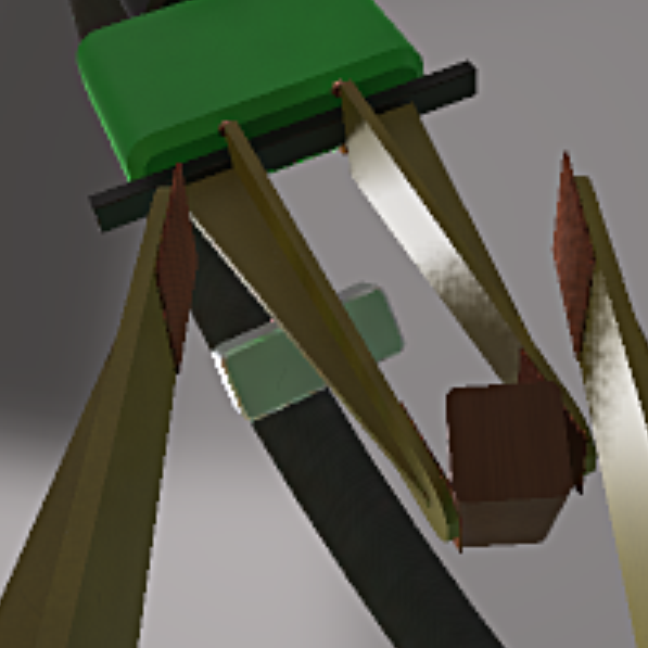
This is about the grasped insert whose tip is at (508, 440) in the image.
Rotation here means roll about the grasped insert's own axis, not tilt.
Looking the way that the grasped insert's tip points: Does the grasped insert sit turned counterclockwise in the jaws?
yes
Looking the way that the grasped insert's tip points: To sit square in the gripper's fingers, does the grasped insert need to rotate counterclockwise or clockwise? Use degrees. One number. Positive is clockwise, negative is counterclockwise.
+22
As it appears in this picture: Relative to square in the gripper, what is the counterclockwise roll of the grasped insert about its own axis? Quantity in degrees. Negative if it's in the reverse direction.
-22
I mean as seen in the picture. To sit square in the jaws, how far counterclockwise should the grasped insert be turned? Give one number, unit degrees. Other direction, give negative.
+22
